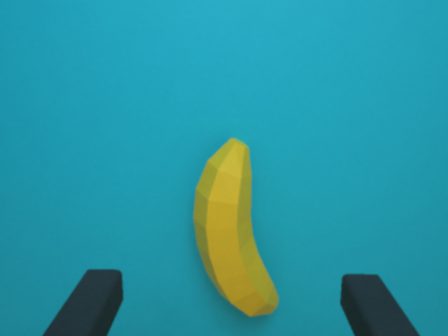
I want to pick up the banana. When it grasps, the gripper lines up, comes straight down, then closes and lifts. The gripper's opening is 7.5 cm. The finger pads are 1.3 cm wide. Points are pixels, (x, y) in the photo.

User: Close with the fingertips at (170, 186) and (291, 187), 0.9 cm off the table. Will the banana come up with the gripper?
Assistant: Yes.
